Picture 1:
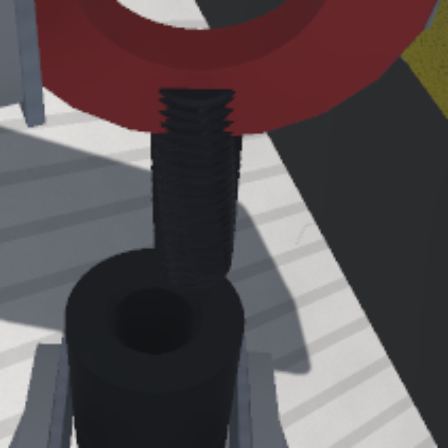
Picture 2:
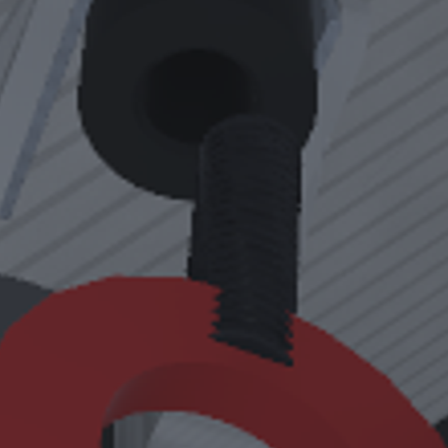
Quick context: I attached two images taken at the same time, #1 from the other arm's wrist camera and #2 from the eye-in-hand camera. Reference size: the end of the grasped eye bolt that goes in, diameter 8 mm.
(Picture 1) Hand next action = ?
Tilt the grasped eye bolt's tail end 2 deg to the right and 3 deg further from the camera, pivoting on its tip. Shift the grasped eye bolt 3.7 mm to the left and 1.7 mm nearer to the camera. Then guide it straight in.
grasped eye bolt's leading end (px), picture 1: [193, 260]
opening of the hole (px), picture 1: [154, 316]
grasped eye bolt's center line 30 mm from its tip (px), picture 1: [199, 15]
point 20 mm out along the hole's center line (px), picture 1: [158, 181]
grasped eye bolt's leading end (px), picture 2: [250, 154]
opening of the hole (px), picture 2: [197, 103]
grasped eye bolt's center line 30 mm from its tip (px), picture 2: [231, 431]
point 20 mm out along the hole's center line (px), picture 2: [195, 255]
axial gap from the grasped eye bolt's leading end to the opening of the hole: 7.4 mm
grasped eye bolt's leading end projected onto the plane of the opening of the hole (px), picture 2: [249, 101]
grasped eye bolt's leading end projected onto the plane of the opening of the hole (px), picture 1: [189, 305]
